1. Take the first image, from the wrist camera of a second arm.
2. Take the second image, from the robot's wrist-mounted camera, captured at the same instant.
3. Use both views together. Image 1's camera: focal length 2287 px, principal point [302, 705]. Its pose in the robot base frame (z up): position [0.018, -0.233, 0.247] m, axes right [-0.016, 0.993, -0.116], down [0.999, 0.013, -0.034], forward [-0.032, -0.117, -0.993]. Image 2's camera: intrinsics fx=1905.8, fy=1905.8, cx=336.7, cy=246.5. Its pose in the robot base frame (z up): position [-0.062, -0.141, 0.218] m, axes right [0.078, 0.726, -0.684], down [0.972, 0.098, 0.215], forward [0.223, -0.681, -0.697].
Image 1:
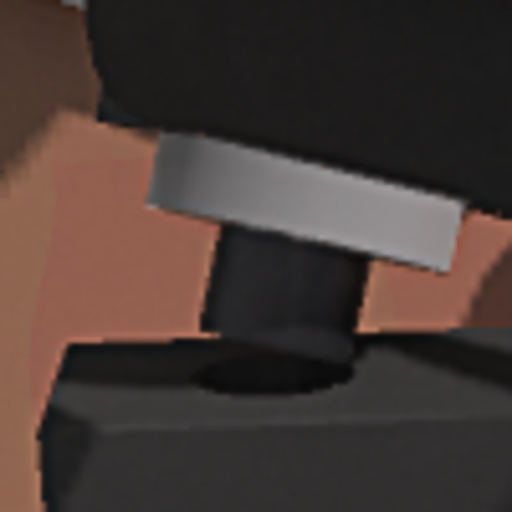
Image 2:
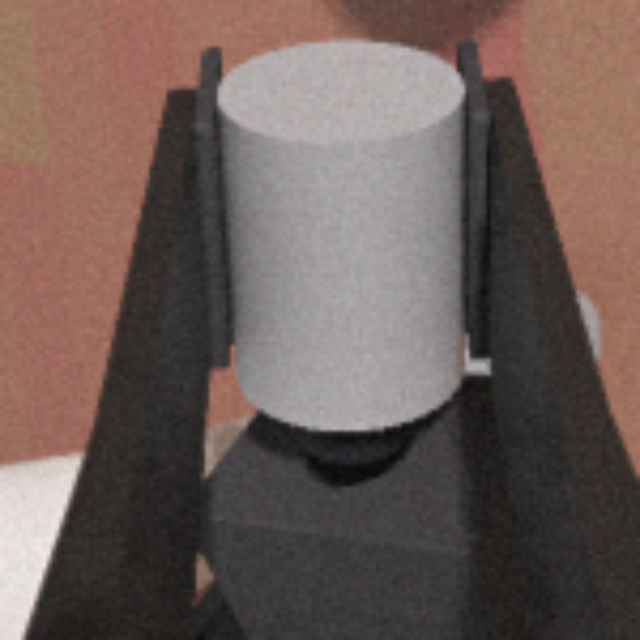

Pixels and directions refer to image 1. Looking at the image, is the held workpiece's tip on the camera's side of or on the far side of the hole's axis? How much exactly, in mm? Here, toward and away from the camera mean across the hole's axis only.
Camera's side, 0.3 mm
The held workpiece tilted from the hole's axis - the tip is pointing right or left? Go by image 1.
Left
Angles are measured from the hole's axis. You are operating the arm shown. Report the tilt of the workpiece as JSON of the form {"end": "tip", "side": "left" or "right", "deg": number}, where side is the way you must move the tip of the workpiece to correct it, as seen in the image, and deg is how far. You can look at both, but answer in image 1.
{"end": "tip", "side": "right", "deg": 15}
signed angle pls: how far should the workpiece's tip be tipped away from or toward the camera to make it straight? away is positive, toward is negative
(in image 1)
+13°
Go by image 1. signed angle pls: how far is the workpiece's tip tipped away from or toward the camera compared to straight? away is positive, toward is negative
-13°
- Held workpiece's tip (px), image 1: [273, 347]
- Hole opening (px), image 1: [273, 374]
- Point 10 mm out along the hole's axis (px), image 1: [266, 217]
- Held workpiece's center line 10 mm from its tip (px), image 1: [307, 190]
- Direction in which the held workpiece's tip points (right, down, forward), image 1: [-0.22, 0.96, 0.17]
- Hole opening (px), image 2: [360, 445]
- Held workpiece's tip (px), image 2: [351, 432]
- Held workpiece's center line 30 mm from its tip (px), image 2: [341, 122]
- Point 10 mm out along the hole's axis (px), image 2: [318, 359]
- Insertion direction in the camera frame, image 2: [0.36, 0.79, 0.50]
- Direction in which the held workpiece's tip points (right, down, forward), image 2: [0.03, 0.87, 0.49]
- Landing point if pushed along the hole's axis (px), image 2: [359, 448]
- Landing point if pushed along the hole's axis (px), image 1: [274, 375]
